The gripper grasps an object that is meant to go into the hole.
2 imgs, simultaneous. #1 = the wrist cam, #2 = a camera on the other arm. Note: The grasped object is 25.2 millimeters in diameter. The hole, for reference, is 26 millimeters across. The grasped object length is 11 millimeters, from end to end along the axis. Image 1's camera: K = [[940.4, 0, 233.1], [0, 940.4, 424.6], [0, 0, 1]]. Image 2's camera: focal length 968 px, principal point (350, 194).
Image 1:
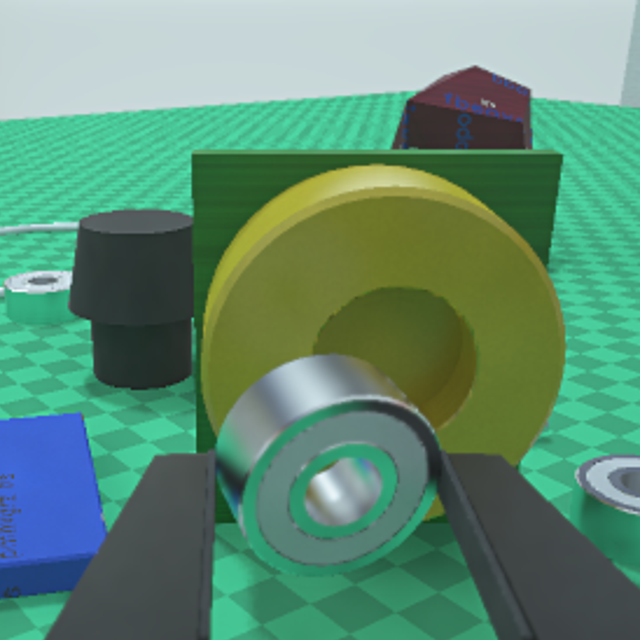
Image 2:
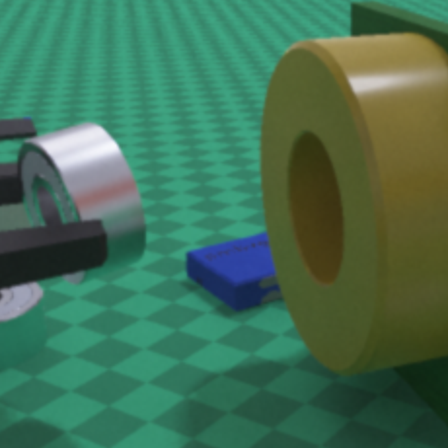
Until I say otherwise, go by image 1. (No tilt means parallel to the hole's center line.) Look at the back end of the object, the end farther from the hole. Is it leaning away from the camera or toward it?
Away

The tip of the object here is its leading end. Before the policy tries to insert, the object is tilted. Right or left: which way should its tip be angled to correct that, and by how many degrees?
Right, 13 degrees

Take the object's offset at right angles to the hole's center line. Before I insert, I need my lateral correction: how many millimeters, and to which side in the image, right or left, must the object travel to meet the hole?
13.8 mm, right

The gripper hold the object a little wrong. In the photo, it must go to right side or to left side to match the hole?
Right side

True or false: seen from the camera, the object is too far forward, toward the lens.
True

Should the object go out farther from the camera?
Yes

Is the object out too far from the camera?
No
